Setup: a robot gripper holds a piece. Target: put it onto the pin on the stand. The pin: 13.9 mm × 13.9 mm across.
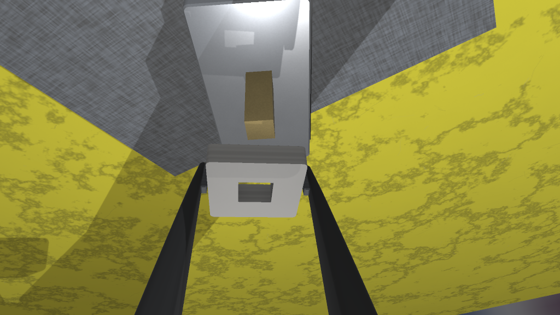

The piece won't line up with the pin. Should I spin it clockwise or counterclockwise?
Spin it 9° counterclockwise.

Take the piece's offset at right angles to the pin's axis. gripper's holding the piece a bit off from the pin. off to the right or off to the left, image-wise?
to the left

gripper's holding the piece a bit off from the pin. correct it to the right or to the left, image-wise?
to the right

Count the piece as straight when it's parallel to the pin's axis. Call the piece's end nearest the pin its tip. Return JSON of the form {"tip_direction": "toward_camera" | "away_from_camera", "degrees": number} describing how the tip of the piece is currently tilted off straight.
{"tip_direction": "away_from_camera", "degrees": 3}

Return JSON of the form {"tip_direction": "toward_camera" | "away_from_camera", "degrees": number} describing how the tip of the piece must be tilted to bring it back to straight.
{"tip_direction": "toward_camera", "degrees": 3}

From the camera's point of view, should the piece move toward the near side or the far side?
Toward the near side.
